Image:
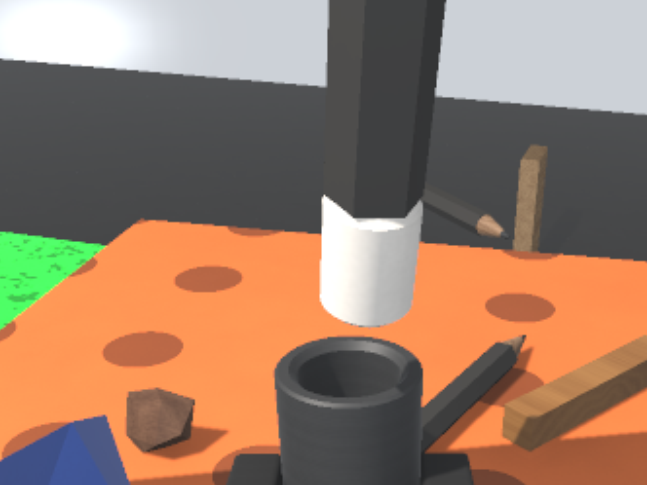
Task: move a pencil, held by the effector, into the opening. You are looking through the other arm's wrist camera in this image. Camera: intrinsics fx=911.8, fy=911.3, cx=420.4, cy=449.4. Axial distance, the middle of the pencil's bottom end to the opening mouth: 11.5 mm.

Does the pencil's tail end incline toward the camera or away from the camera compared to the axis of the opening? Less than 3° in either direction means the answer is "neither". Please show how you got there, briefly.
If it were straight, the pencil would be seen about 66° from end-on
It's seen about 54° from end-on
Its tail end leans 66 - 54 = 12° toward the camera, so its bottom points away from the camera
So: toward

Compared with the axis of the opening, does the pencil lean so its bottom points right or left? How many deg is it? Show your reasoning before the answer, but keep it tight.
Bottom at (365, 305)
20 mm back along its center line: (378, 136)
If it were straight, that would be at (362, 121)
The difference has a component of 14.3 px right
At about 10.16 px/mm, that's 14.3 / 10.16 = 1.4 mm
Its tail end leans asin(1.4 / 20) = 4° that way, so its bottom points left
So: left, 4°

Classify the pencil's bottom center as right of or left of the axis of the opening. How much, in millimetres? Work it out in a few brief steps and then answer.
Bottom at (365, 305), opening at (348, 367)
Gap along the axis ≈ 11.5 mm
Pushed straight in, it lands at (367, 394)
Its miss has a component of 17.9 px right
Scale that way ≈ 8.2 px/mm
Offset = 17.9 / 8.2 = 2.2 mm
So: right, 2.2 mm

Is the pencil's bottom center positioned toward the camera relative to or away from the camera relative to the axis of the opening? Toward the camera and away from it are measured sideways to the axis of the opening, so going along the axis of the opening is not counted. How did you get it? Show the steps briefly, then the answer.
Bottom at (365, 305), opening at (348, 367)
Gap along the axis ≈ 11.5 mm
Pushed straight in, it lands at (367, 394)
Its miss has a component of 26.9 px toward the camera
Scale that way ≈ 4.0 px/mm
Offset = 26.9 / 4.0 = 6.7 mm
So: toward
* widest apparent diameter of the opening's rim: 105 px
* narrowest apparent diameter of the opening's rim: 50 px
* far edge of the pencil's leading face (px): (365, 283)
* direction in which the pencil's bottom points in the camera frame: [-0.10, 0.71, 0.70]
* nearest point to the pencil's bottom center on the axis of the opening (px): (346, 281)
